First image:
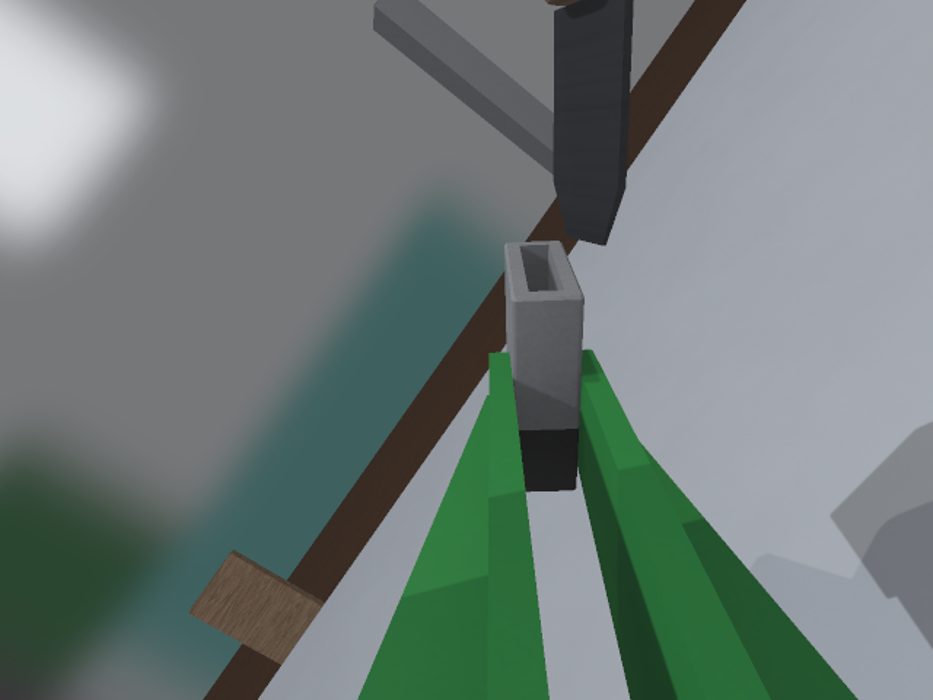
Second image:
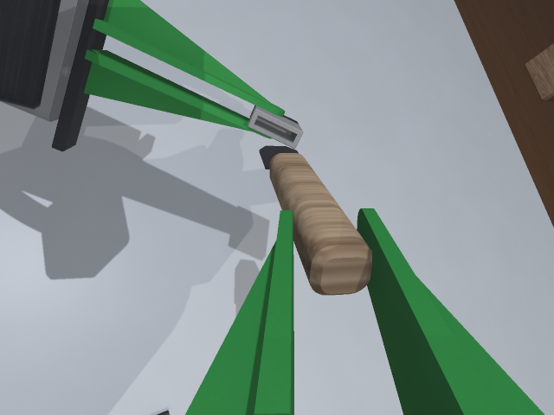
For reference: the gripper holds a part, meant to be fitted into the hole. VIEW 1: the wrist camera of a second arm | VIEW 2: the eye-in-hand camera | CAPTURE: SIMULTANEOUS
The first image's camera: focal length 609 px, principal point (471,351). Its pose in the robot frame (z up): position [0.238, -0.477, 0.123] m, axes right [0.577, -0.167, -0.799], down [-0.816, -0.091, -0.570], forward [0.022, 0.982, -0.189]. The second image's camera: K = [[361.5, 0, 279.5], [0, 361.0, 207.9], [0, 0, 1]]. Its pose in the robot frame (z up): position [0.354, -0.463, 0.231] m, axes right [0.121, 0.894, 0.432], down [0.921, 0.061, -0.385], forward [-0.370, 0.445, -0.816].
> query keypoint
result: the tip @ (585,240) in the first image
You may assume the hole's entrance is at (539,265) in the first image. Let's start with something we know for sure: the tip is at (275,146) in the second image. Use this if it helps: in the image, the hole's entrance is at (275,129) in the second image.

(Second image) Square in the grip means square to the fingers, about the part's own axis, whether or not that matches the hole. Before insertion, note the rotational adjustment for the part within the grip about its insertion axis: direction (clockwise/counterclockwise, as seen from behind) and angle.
Counterclockwise, 6°
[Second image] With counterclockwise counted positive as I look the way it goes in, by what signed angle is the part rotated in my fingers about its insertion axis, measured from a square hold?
-6°
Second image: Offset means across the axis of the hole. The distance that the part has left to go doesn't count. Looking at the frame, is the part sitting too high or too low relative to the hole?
Too low
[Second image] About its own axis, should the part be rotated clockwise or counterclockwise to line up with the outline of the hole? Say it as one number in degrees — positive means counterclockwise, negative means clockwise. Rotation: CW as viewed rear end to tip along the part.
-23
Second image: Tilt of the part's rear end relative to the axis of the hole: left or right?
right
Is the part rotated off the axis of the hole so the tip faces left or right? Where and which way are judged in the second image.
left
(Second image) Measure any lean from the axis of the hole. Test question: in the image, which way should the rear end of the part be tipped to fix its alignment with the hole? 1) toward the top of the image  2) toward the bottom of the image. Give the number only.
1
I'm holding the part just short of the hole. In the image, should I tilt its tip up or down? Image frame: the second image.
Down
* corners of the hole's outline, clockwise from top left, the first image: (519,245), (548,244), (564,290), (528,291)
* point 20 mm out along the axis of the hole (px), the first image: (540,118)
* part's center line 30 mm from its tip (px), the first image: (590,10)
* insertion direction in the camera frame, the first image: [0.04, 0.89, 0.44]
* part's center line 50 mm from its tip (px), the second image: (296,184)
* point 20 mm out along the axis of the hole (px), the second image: (277,137)
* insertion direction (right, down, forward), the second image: [-0.05, -0.38, 0.92]
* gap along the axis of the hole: 2 mm
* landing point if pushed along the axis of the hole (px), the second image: (275,145)
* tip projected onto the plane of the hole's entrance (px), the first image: (584,257)
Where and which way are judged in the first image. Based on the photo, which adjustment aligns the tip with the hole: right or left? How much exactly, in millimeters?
left, 7 mm
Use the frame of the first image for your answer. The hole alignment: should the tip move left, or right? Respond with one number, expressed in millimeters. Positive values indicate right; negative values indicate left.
-7
